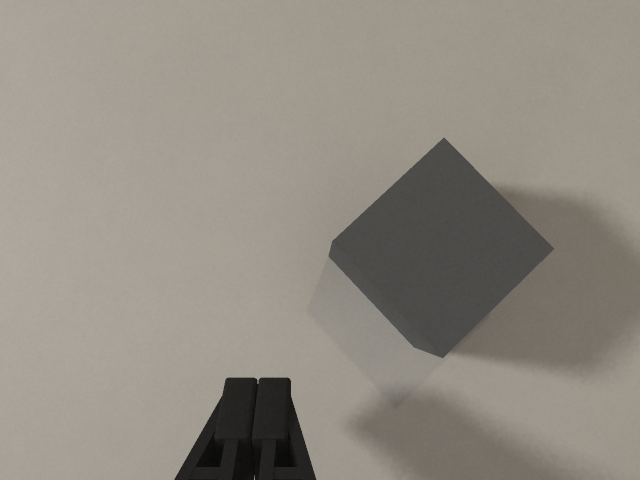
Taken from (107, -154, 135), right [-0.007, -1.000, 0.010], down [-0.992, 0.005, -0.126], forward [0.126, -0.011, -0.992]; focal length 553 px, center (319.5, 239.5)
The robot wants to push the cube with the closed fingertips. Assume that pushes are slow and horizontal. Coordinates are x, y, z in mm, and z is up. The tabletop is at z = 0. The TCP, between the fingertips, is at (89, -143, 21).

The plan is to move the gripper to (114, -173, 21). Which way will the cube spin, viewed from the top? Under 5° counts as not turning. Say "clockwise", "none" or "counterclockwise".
none

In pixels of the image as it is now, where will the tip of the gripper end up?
(402, 275)

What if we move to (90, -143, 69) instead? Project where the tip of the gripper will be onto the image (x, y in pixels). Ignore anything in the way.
(218, 459)
